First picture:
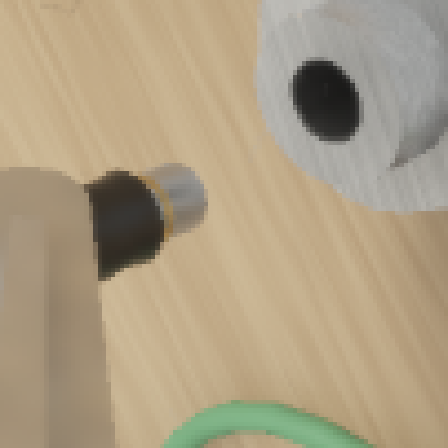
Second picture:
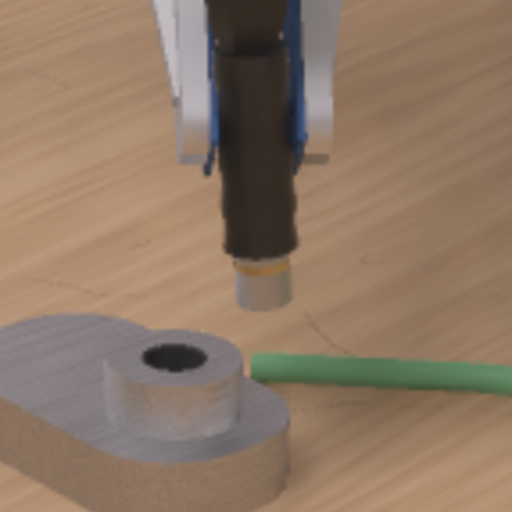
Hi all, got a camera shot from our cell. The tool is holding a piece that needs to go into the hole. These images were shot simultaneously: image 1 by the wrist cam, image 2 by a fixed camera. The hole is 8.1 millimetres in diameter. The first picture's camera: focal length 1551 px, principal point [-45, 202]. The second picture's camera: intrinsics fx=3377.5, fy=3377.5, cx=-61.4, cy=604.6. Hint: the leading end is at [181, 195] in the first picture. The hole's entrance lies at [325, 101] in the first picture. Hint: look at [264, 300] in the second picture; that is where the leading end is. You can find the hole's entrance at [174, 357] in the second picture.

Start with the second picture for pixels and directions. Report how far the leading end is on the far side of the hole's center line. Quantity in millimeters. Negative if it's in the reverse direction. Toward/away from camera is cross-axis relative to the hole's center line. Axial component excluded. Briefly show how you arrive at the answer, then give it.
The second picture: leading end at [264, 300], hole at [174, 357]
The first picture: leading end at [181, 195], hole at [325, 101]
Let g be the gap along the axis, d the offset away from the second picture's camera, and s the offset to the right in the second picture
s ≈ 11.4 mm
In the second picture it looks 7.6 mm out along the axis: 0.91 g + 0.42 d - 0.01 s = 7.6
In the first picture it looks 2.1 mm across the axis (down is positive): 0.8 d + 0.59 s = 2.1
Solving: g = 11.1 mm, d = -5.8 mm
Answer: -5.8
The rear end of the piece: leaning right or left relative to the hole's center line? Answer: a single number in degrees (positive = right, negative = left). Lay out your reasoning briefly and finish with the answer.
Leading end at [264, 300]
30 mm back along its center line: [251, 79]
If it were straight, that would be at [271, 78]
The difference has a component of 19.9 px left
At about 8.06 px/mm, that's 19.9 / 8.06 = 2.5 mm
Its rear end leans asin(2.5 / 30) = 5° that way, so its leading end points right
Answer: -5
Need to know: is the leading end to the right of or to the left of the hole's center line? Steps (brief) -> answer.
Leading end at [264, 300], hole at [174, 357]
Gap along the axis ≈ 11.1 mm
Pushed straight in, it lands at [261, 378]
Its miss has a component of 87.5 px right
Scale that way ≈ 7.64 px/mm
Offset = 87.5 / 7.64 = 11.5 mm
Answer: Right
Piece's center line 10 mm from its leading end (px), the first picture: [110, 224]
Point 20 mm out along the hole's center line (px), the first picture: [182, 171]
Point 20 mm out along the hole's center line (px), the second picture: [177, 216]
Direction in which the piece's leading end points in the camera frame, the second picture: [0.10, 0.87, 0.48]
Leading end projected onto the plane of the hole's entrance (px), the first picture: [256, 157]
